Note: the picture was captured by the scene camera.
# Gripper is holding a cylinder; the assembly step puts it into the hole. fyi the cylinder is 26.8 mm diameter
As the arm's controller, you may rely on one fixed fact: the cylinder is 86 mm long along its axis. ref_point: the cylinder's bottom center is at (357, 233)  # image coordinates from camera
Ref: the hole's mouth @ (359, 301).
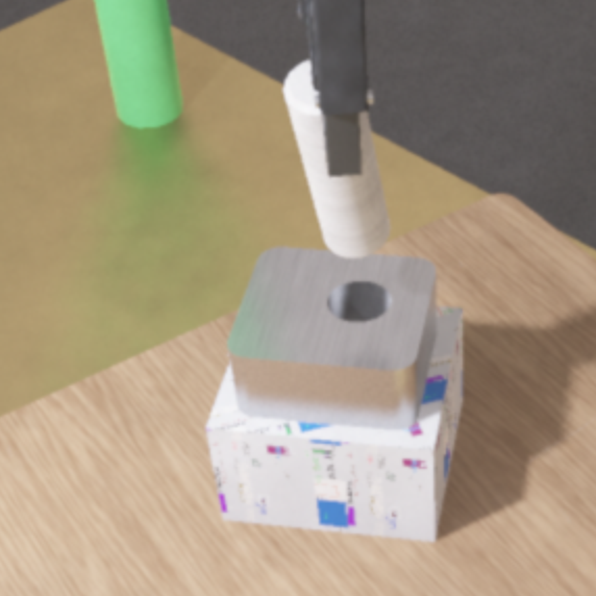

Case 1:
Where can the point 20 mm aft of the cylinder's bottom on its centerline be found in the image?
(350, 202)
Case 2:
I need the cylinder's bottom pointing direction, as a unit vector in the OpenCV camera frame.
[0.12, 0.48, 0.87]
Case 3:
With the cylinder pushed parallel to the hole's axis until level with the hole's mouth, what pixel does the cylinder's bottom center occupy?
(362, 307)
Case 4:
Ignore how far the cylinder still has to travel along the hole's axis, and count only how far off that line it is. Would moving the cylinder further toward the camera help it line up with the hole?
No
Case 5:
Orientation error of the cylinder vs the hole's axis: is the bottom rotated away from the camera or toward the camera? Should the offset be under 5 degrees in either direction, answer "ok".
away
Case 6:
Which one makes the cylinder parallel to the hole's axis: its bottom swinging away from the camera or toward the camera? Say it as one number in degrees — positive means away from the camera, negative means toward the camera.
-14
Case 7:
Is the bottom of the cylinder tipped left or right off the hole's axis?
right
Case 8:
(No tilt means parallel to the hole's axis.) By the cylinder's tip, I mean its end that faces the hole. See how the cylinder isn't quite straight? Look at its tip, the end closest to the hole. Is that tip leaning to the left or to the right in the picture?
Right
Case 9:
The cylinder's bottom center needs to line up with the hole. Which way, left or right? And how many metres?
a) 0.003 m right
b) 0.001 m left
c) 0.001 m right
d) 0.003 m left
b
